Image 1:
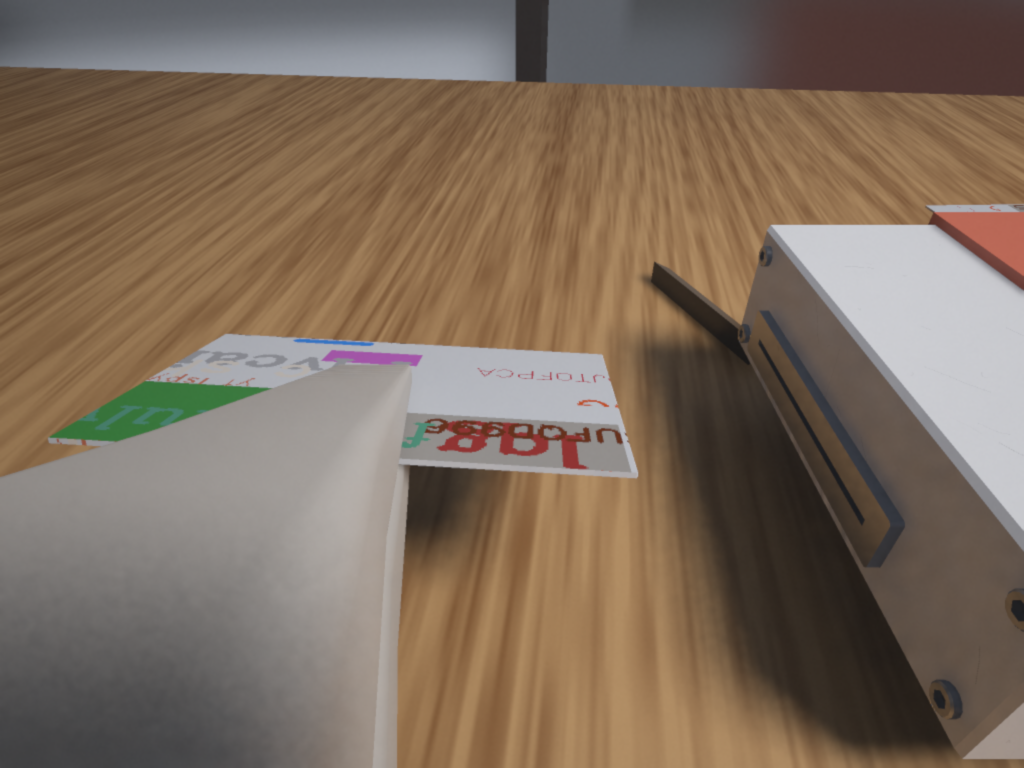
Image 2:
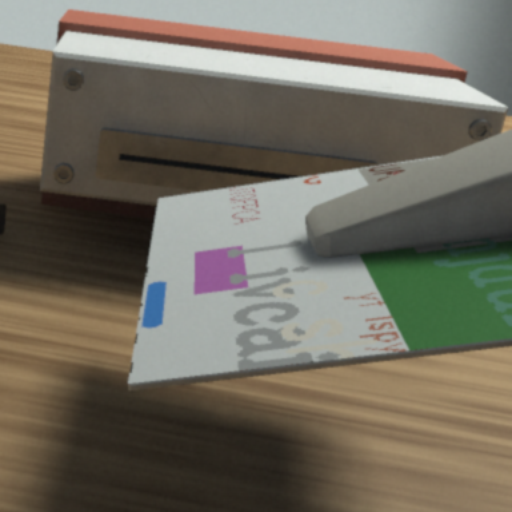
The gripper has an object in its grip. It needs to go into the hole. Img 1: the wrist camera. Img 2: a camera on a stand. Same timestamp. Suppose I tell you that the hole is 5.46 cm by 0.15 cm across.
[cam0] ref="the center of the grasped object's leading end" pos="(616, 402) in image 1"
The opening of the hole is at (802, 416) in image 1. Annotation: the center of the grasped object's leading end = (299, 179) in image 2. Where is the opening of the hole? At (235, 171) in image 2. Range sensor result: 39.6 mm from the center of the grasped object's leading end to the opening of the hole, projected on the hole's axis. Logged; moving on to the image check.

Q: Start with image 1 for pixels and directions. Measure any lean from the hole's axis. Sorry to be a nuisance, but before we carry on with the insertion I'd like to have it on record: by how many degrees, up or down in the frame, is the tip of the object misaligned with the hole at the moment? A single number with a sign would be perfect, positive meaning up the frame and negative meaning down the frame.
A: -3°
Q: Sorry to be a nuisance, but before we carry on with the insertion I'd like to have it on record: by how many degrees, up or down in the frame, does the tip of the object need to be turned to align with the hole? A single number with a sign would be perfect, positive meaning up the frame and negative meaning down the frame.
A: +3°
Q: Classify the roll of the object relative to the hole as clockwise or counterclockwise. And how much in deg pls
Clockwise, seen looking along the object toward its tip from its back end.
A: counterclockwise, 17 degrees
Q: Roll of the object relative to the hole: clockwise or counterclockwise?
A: counterclockwise
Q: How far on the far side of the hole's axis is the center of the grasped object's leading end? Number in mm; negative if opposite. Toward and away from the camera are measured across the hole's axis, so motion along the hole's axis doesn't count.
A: -11.6
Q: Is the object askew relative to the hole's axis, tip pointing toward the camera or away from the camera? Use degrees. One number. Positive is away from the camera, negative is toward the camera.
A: -1
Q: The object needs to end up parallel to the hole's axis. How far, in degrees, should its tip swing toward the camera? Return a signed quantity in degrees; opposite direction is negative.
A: -1
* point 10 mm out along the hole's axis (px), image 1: (752, 416)
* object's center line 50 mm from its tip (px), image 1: (346, 387)
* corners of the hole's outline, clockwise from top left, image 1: (760, 340), (862, 516), (859, 522), (759, 345)
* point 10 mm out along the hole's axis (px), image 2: (239, 182)
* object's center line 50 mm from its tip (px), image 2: (333, 258)
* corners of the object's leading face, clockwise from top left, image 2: (165, 197), (438, 156), (438, 161), (166, 201)
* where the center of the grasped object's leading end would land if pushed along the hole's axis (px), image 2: (273, 134)
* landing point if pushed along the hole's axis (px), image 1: (831, 402)
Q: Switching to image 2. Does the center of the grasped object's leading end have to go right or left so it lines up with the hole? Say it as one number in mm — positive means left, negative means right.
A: 8.2
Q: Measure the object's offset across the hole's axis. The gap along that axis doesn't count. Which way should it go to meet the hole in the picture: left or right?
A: Left
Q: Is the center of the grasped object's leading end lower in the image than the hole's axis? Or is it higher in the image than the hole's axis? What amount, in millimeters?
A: higher, 8.6 mm
